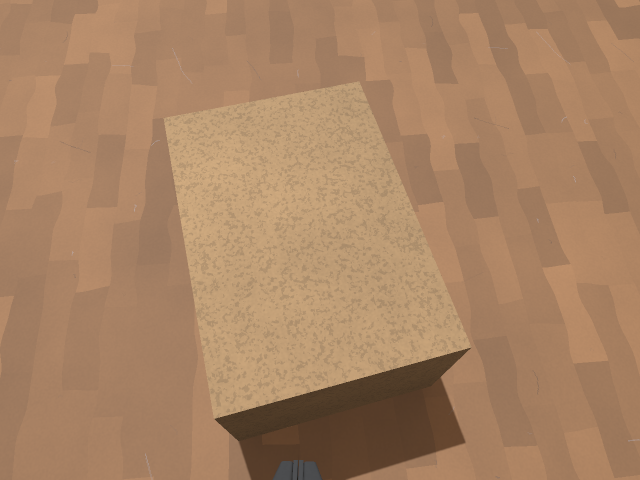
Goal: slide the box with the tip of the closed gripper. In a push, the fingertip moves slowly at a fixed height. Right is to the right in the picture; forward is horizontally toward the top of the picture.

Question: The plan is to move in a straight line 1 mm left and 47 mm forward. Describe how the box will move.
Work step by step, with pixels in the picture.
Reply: The push goes from [298, 473] to [299, 290].
In the picture, it goes mostly up.
The center of mass is at [300, 255]. Projected to the push's height, it's at [300, 249].
The push's line passes through the center of mass.
Pushing up, through the center of mass, slides it with almost no turn.
Answer: It slides along with almost no turn.
